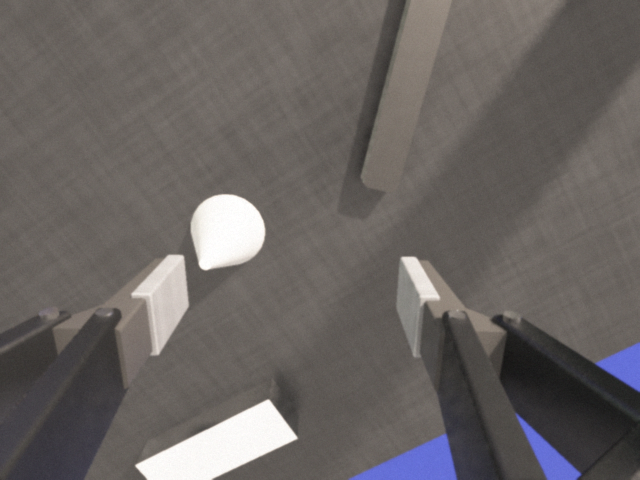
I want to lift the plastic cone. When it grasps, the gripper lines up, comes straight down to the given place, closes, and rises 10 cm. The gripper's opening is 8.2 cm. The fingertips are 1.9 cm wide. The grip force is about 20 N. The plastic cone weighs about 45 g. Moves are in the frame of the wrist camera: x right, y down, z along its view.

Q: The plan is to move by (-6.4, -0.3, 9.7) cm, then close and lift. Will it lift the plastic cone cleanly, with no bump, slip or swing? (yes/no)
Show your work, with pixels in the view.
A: Open fingertips: (131, 261) and (265, 262)
Their height above the table: 4.3 cm
Way in: clear.
The fingers overlap it by 2.0 cm from their tips.
Width at the pads: 1.9 cm
Once gripped, the pads press on it about 20° from head-on.
Weight: about 45 g
Center of mass: (222, 238), 0.3 cm horizontally from the middle of where it's gripped
The pads can hold that.
Answer: yes
